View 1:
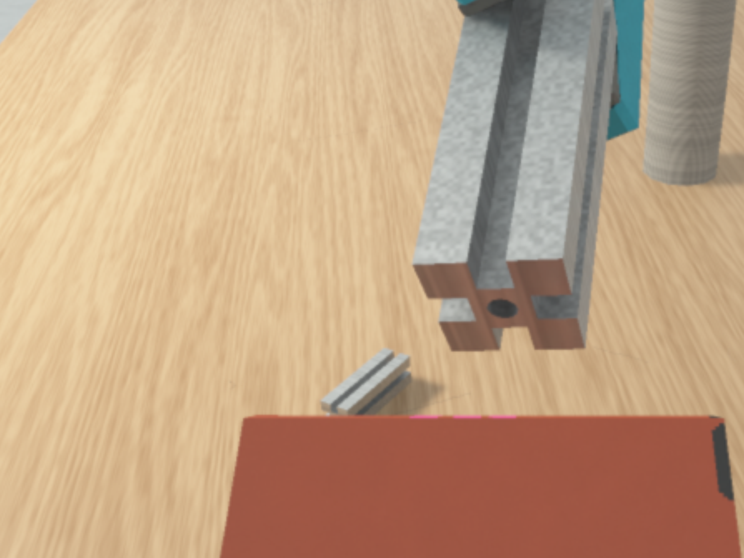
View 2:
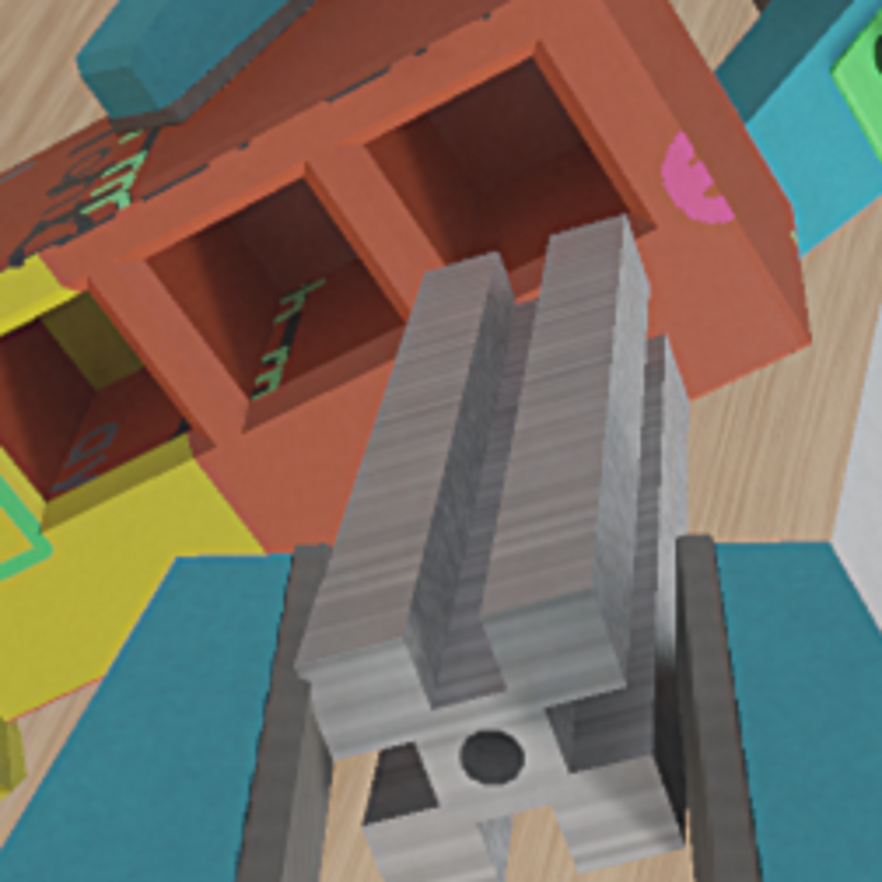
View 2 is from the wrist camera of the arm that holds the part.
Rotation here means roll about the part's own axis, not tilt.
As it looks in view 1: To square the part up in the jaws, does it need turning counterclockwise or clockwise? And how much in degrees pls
Counterclockwise, 17 deg

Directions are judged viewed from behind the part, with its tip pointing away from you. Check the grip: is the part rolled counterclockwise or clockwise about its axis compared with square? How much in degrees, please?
Counterclockwise, 17 deg

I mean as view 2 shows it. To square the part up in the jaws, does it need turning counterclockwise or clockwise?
Clockwise

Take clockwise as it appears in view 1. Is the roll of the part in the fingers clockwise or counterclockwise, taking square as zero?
Clockwise

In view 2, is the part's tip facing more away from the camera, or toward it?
Away
